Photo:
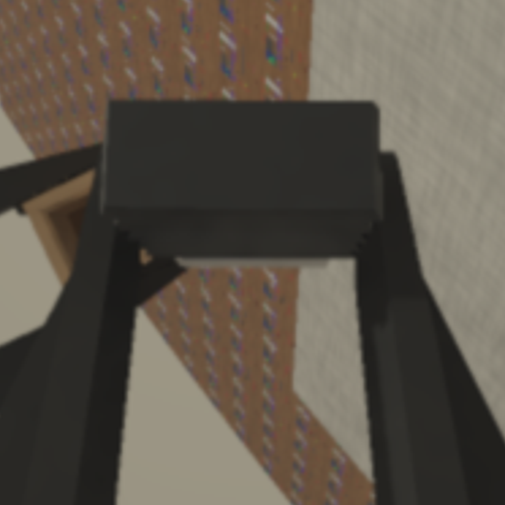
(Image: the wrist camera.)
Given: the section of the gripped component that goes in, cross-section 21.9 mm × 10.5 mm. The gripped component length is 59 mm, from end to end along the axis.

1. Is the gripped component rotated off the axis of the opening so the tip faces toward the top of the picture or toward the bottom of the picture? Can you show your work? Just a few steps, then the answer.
Tip at [254, 234]
50 mm back along its center line: [242, 172]
If it were straight, that would be at [258, 239]
The difference has a component of 67.5 px toward the top of the picture
At about 9.46 px/mm, that's 67.5 / 9.46 = 7.1 mm
Its tail end leans asin(7.1 / 50) = 8° that way, so its tip points toward the bottom of the picture
=> Down

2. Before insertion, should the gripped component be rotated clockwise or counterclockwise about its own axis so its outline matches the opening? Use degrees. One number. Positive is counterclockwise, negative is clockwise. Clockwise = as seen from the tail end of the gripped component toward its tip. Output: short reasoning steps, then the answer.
Across its tip, its midline runs from [187, 233] to [322, 234]
Matched to the opening, that would run from [194, 264] to [314, 204]
So it's rolled about 27° clockwise
=> 27

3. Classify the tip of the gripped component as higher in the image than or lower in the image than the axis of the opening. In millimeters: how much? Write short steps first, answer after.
Tip at [254, 234], opening at [119, 214]
Gap along the axis ≈ 16.5 mm
Pushed straight in, it lands at [254, 233]
Its miss has a component of 17.2 px toward the bottom of the picture
Scale that way ≈ 5.82 px/mm
Offset = 17.2 / 5.82 = 3.0 mm
=> 3.0 mm lower

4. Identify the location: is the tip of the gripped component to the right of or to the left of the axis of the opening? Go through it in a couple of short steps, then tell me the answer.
Tip at [254, 234], opening at [119, 214]
Gap along the axis ≈ 16.5 mm
Pushed straight in, it lands at [254, 233]
Its miss has a component of 134.9 px right
Scale that way ≈ 5.84 px/mm
Offset = 134.9 / 5.84 = 23.1 mm
=> Right

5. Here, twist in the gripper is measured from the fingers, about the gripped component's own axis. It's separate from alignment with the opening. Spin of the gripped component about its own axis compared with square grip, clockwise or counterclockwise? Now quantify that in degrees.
0°

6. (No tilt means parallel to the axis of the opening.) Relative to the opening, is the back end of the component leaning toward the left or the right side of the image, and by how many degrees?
Toward the left side, 2 degrees

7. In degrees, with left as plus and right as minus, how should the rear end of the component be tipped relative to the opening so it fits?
-2°
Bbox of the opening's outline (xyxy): [46, 155, 194, 273]
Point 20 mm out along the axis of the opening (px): [102, 213]
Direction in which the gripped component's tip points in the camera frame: [0.00, 0.33, 0.94]
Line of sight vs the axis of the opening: 7°
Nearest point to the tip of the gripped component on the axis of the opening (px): [106, 213]
